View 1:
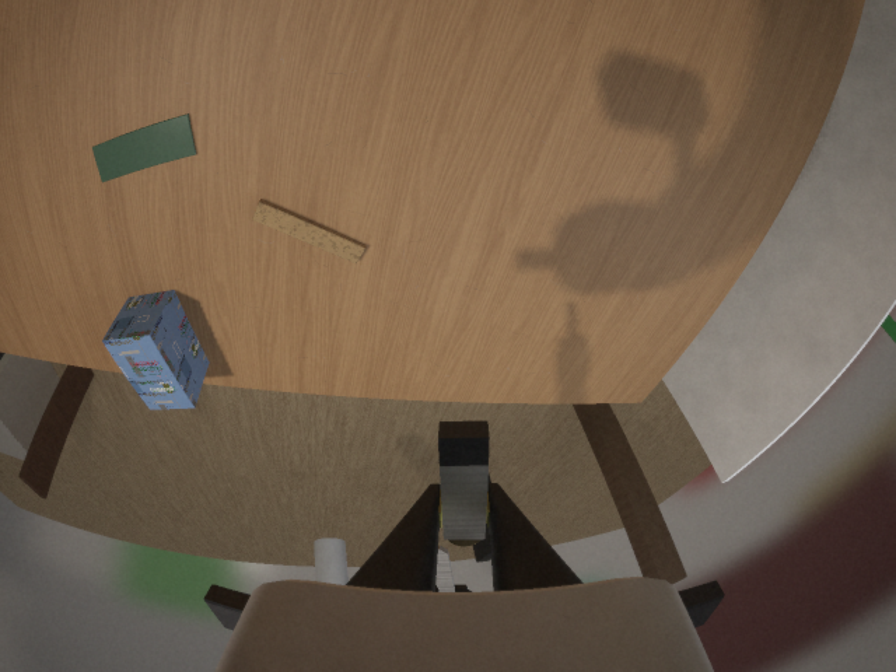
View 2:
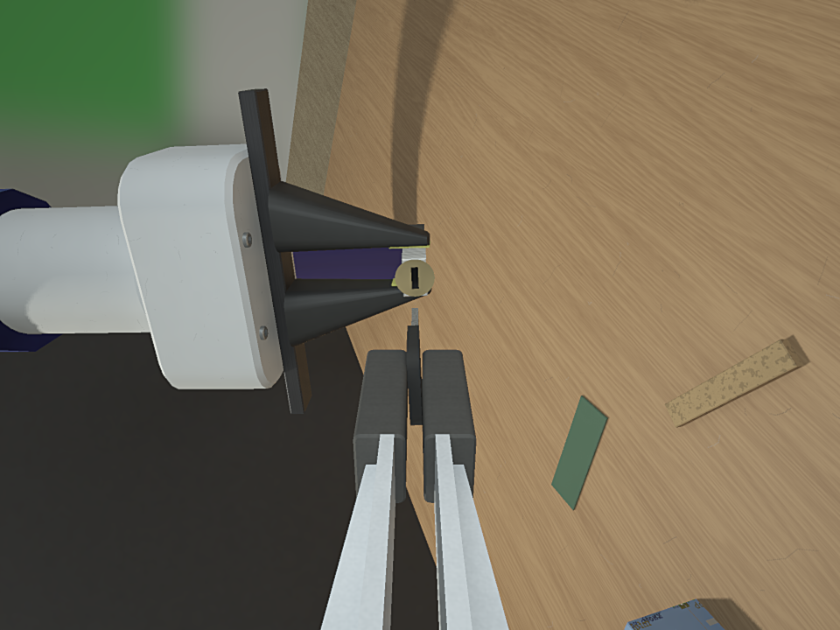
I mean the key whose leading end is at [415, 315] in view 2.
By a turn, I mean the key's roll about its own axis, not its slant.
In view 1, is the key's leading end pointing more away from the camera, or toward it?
toward

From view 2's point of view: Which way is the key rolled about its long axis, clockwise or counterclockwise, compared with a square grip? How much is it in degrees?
3 deg counterclockwise
